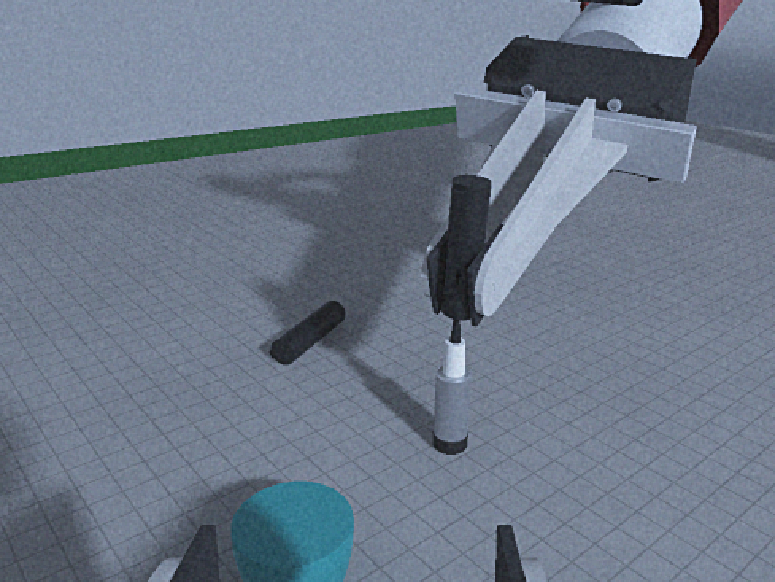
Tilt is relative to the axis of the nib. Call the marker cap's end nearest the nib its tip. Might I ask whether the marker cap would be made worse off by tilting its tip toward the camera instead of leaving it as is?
No

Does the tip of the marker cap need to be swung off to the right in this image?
Yes.
